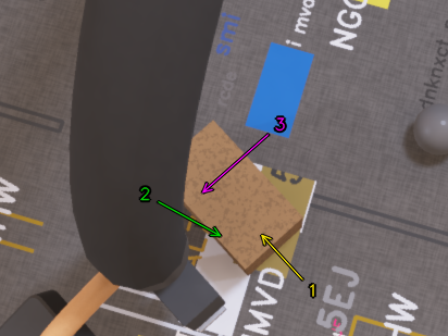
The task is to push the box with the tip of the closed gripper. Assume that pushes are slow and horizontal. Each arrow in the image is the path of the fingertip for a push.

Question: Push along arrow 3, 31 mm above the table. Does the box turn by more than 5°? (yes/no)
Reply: yes
